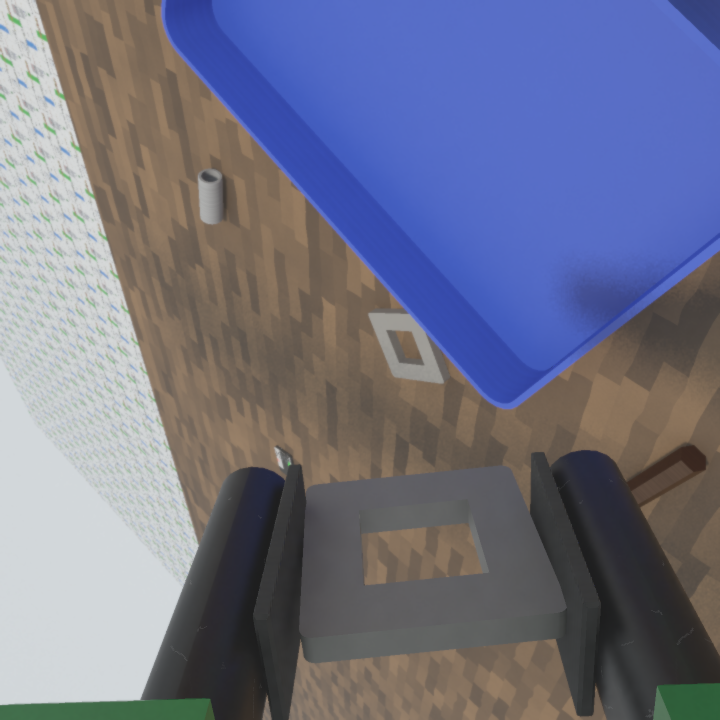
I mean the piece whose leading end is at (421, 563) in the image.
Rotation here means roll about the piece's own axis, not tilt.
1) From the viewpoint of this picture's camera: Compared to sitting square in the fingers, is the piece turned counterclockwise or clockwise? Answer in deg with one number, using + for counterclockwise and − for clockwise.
4
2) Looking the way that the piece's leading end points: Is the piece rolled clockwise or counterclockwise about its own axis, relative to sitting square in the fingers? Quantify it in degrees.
Counterclockwise, 4°
